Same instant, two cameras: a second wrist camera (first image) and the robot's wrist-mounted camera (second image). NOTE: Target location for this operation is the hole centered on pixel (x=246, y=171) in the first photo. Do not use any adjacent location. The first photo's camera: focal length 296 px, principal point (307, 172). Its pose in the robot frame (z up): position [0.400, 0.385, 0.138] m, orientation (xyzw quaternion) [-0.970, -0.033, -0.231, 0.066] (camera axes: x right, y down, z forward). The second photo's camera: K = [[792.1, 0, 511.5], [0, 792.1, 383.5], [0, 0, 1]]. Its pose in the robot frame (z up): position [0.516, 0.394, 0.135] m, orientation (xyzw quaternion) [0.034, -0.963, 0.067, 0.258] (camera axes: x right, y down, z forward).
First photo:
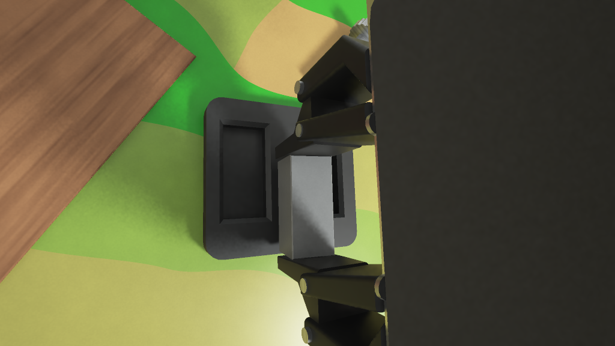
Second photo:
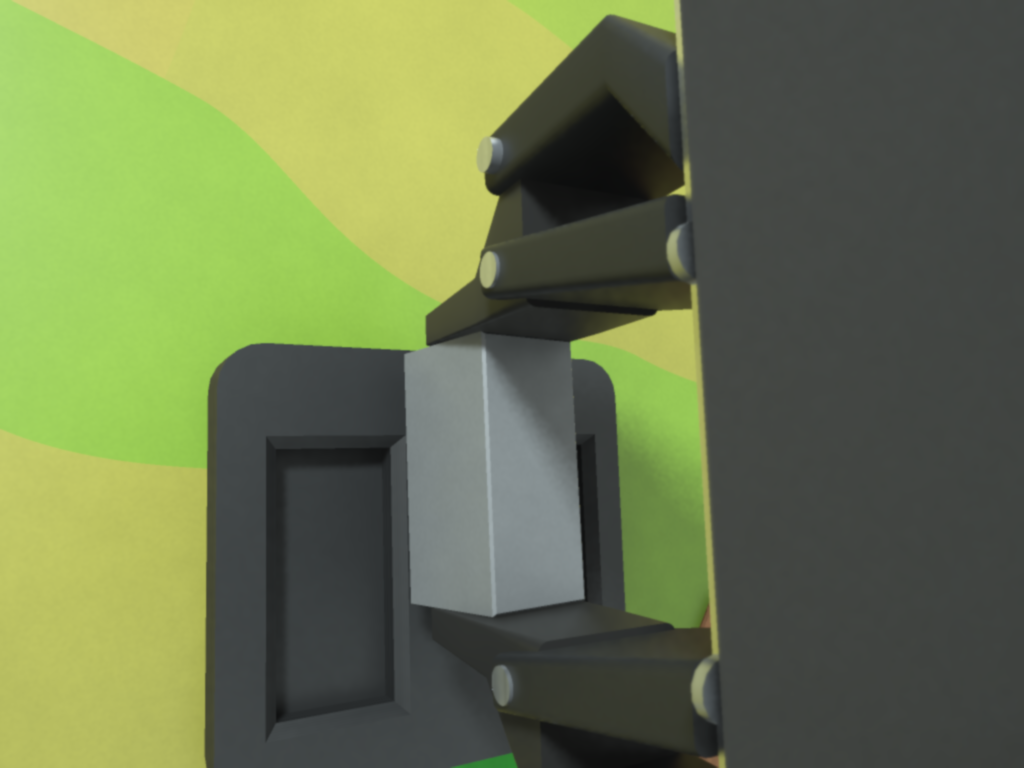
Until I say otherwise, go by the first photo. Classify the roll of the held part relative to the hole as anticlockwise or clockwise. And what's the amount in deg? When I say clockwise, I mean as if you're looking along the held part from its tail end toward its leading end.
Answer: 0°
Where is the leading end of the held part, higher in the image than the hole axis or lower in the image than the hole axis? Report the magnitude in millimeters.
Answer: lower, 19.7 mm
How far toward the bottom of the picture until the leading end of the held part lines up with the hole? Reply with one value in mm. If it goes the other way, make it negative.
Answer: -19.7
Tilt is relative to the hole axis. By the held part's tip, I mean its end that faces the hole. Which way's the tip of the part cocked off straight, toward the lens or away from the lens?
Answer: Away
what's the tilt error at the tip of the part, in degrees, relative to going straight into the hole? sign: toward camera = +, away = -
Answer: -8°
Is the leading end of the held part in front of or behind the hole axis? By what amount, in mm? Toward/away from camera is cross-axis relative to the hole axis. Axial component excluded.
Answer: behind, 19.1 mm
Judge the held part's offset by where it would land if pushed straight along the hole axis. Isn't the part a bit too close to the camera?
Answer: No
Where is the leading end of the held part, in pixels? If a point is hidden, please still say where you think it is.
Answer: (296, 205)
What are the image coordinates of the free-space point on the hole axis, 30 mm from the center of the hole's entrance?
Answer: (268, 161)
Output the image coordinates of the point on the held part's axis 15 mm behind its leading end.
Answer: (307, 205)
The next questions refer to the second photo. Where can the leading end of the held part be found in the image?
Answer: (451, 474)
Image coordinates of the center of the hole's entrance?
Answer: (549, 558)
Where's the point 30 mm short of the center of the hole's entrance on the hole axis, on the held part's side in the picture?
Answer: (654, 573)
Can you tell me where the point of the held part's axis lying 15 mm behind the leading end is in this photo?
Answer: (505, 471)
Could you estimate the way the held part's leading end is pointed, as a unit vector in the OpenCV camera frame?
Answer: [-0.62, 0.13, 0.77]
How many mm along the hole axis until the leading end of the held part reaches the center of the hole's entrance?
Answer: 4.9 mm
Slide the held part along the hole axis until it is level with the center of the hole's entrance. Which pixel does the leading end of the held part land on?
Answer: (438, 475)
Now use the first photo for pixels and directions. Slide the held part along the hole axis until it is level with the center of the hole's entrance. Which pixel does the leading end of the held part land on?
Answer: (292, 205)
